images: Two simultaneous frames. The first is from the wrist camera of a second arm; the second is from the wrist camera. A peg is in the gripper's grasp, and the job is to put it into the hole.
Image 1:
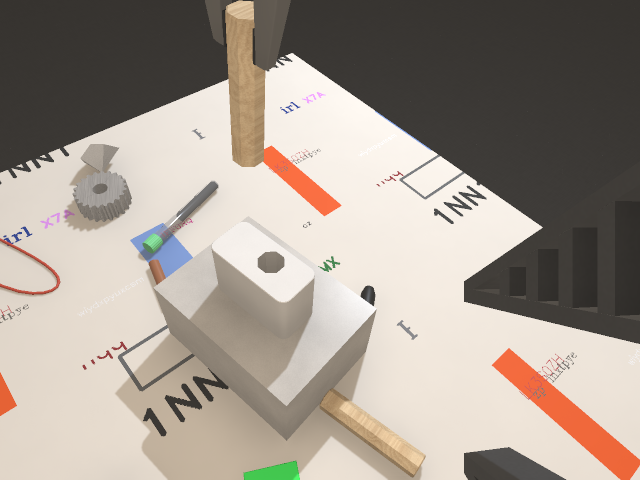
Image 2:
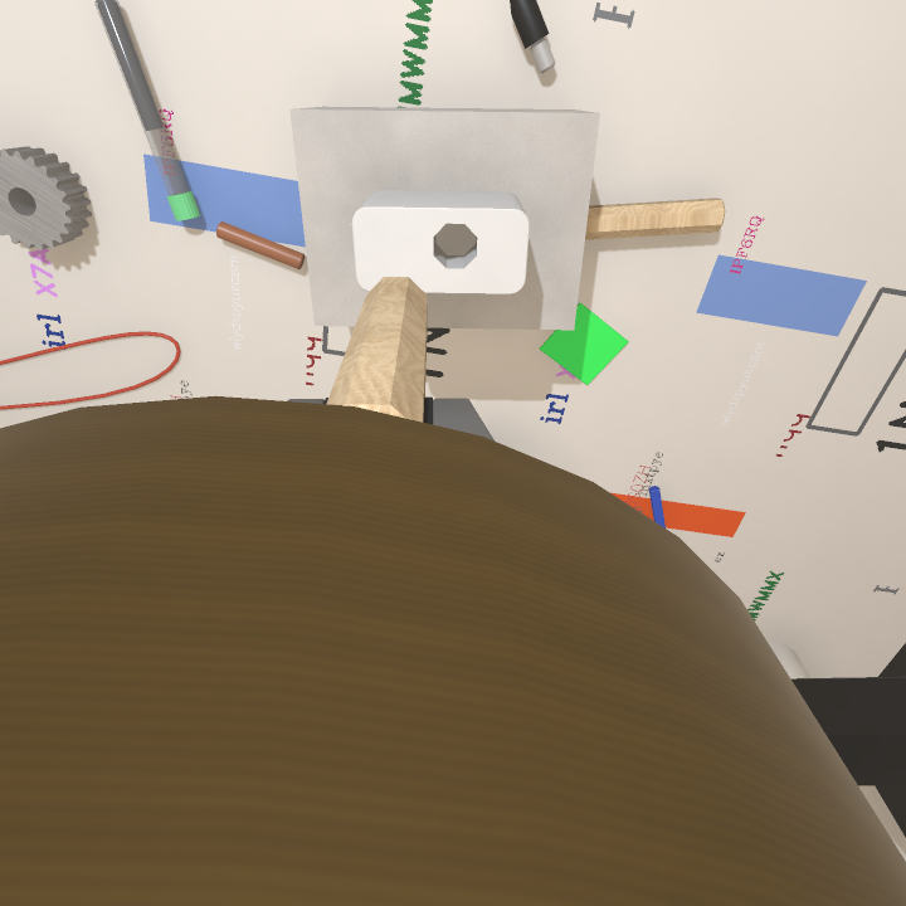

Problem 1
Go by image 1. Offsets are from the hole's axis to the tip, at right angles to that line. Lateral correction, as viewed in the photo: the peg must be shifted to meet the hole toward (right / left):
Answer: Right
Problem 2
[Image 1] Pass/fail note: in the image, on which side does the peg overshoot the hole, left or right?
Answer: Left
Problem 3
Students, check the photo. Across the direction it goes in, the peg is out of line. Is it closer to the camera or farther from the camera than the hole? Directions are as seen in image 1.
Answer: Farther
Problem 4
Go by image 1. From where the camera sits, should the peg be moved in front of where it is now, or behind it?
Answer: in front
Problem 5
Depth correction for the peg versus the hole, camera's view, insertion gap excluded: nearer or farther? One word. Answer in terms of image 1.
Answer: nearer
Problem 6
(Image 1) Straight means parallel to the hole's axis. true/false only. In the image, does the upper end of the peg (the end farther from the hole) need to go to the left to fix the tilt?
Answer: true
